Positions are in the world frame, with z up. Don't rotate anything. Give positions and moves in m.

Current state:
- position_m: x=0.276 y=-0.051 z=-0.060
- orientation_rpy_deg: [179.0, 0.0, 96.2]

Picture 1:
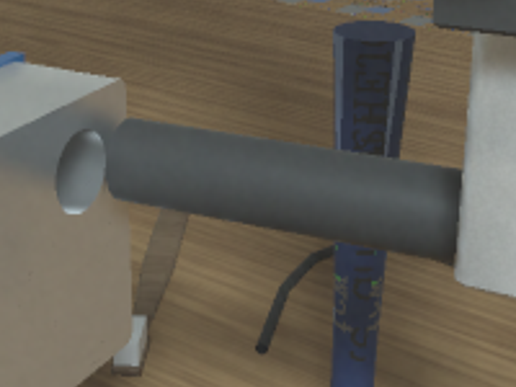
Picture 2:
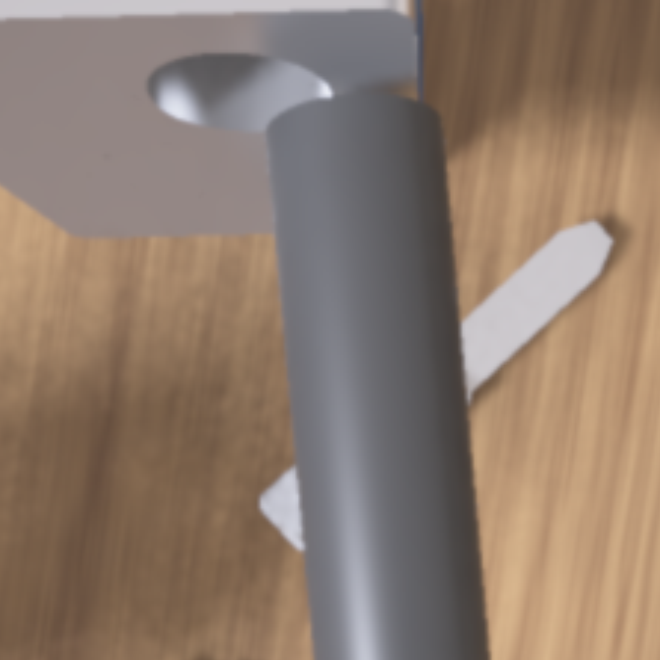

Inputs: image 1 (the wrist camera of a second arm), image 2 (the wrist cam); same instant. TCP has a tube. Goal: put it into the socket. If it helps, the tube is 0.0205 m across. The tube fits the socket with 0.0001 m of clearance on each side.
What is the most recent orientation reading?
[179.0, 0.0, 96.2]

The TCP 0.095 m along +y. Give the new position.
x=0.276 y=0.044 z=-0.060
